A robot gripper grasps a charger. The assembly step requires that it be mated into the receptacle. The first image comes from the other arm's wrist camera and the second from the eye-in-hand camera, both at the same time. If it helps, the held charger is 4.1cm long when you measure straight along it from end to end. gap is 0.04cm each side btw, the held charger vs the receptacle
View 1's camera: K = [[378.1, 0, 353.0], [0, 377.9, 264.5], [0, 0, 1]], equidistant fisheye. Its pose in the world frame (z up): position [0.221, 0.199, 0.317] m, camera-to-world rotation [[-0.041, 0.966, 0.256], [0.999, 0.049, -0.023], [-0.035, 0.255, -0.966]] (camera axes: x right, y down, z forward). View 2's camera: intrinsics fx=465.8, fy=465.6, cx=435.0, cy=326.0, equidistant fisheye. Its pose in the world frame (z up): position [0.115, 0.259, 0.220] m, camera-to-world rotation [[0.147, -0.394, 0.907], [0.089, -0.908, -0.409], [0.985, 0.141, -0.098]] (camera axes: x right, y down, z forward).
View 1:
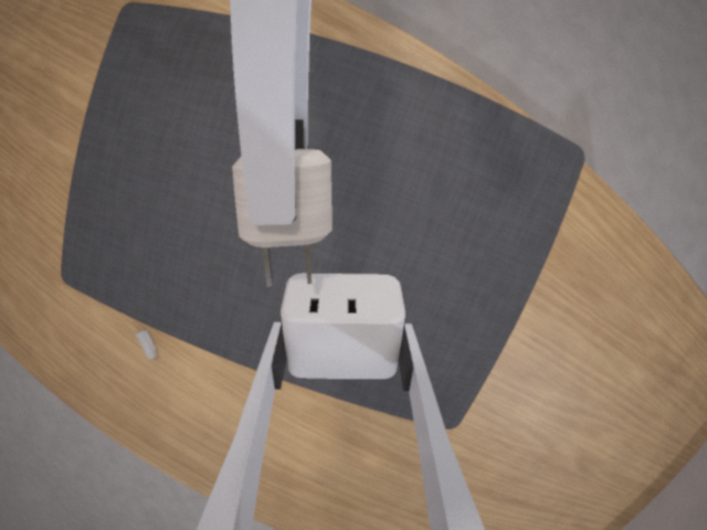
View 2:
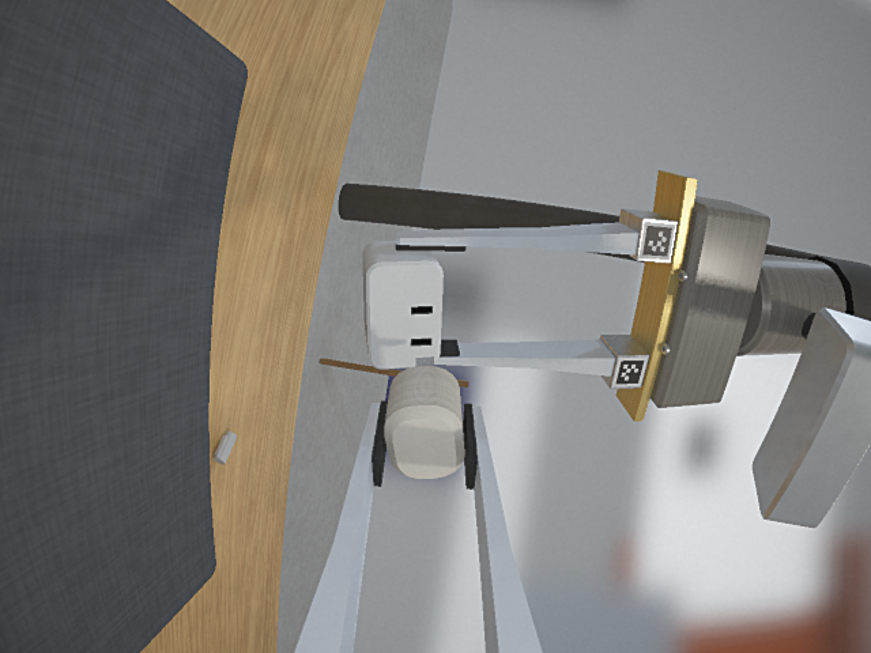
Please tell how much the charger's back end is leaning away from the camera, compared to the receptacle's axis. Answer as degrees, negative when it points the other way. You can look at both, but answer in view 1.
10.8

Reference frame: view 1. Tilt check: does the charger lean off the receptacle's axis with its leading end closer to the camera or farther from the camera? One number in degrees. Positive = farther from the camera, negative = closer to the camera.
-10.8

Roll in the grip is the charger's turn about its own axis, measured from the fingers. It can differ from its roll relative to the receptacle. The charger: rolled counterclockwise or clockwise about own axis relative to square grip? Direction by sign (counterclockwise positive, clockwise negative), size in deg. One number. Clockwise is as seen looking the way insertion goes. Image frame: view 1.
7.6

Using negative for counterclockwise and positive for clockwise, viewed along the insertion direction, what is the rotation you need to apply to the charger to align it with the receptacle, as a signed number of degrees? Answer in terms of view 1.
+7.6°

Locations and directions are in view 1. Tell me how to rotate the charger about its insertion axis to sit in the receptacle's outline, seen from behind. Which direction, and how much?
Clockwise, 7.6 degrees
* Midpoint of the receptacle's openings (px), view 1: [333, 305]
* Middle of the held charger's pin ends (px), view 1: [289, 281]
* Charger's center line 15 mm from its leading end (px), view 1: [286, 237]
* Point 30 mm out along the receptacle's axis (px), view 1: [332, 226]
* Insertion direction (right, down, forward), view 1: [-0.03, 0.83, 0.56]
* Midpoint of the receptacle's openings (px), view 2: [421, 326]
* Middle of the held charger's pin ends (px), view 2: [427, 373]
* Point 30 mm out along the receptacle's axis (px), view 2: [437, 367]
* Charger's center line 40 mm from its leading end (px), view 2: [424, 448]
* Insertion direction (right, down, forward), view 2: [-0.18, -0.42, 0.89]
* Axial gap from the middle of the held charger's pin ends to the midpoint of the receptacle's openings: 10.2 mm
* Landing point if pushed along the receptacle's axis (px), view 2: [422, 360]
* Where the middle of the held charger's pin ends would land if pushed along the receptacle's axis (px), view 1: [291, 306]
